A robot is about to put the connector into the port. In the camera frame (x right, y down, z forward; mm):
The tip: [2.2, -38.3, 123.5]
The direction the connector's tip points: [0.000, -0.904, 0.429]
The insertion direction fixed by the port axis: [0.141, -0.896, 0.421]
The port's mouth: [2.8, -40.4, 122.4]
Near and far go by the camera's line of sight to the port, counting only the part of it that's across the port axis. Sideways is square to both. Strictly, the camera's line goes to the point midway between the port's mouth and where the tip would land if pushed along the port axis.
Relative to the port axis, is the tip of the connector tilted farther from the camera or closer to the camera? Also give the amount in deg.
1° farther

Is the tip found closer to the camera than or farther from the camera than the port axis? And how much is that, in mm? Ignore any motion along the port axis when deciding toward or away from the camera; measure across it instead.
2 mm farther

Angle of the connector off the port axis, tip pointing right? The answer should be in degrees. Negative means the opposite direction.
-8
